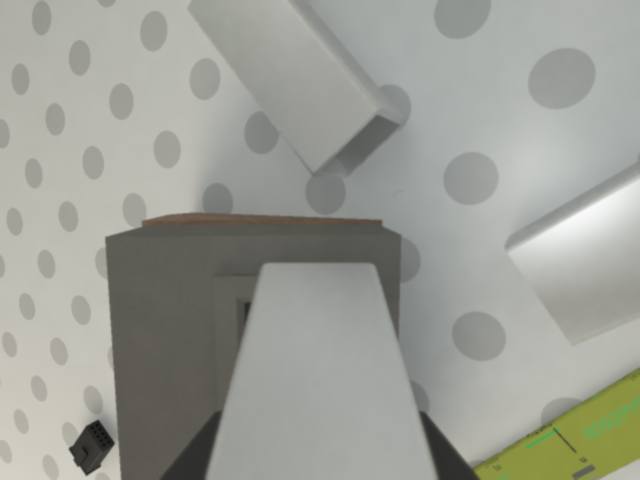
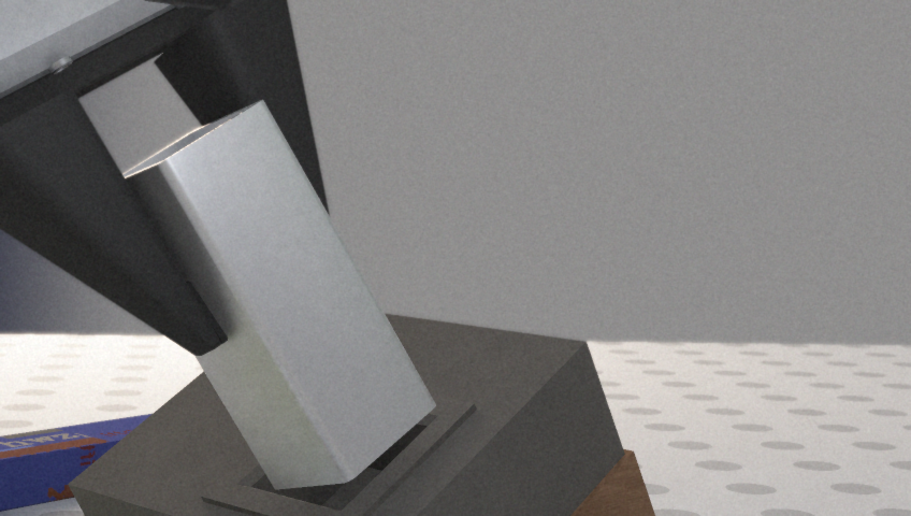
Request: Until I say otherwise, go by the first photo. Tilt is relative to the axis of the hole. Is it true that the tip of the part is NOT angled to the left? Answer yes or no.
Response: yes

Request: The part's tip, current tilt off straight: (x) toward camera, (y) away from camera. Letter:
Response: x

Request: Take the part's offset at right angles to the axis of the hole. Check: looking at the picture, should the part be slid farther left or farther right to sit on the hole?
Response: Farther left

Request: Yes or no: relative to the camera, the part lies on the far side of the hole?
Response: No

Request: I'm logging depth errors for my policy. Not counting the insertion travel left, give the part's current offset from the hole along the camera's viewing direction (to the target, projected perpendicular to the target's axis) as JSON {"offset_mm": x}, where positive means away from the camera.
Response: {"offset_mm": -14.3}
